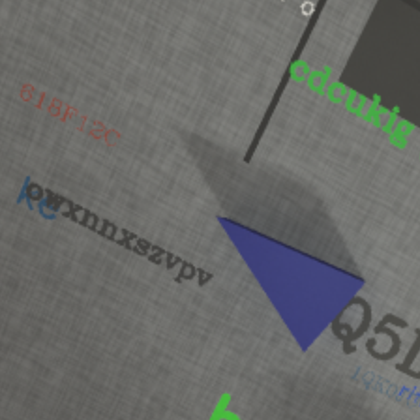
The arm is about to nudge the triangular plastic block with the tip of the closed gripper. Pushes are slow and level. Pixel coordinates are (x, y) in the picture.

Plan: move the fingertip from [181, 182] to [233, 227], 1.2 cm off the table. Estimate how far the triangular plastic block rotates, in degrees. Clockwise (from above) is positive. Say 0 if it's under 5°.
0
